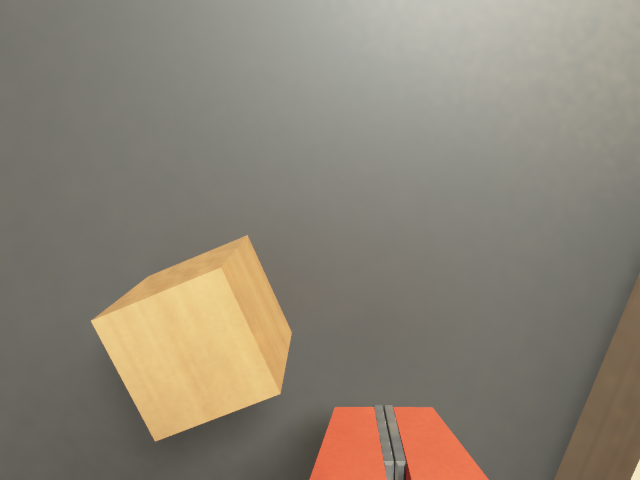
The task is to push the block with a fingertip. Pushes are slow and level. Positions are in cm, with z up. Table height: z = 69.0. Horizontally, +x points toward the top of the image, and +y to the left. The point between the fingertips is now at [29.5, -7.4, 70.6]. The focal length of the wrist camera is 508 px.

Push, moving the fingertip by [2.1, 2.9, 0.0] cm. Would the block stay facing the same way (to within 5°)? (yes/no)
no
